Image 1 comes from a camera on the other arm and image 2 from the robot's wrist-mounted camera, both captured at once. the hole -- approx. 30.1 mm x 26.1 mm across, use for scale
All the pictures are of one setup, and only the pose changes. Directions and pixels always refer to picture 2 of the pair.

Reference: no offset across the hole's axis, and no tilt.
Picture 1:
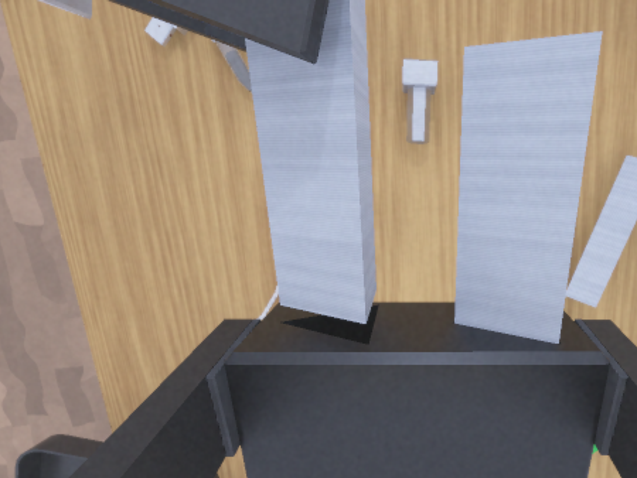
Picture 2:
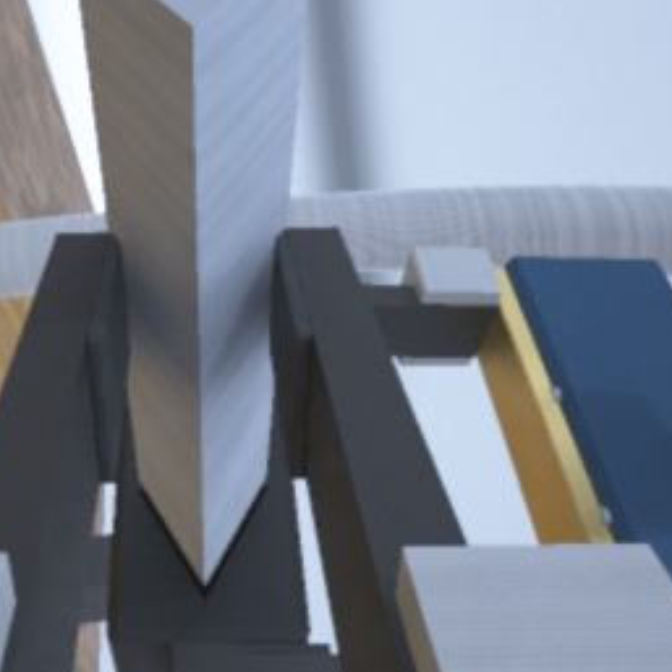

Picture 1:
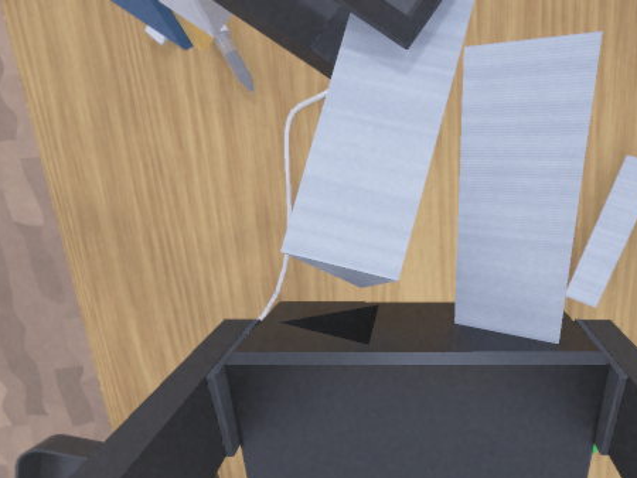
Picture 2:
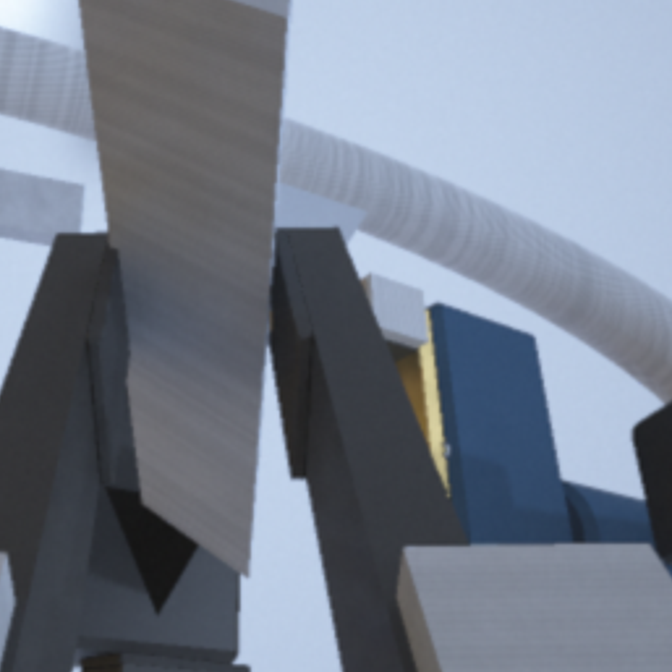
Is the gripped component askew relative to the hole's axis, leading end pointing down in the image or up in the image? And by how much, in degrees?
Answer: 25.7° down
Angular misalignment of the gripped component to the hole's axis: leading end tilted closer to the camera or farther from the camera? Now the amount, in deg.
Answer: 17.3° farther
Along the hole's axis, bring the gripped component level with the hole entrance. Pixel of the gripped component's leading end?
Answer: (187, 524)
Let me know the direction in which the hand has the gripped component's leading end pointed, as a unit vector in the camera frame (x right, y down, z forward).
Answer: [0.03, 0.70, 0.71]
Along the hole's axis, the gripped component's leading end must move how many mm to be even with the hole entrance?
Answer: 15 mm
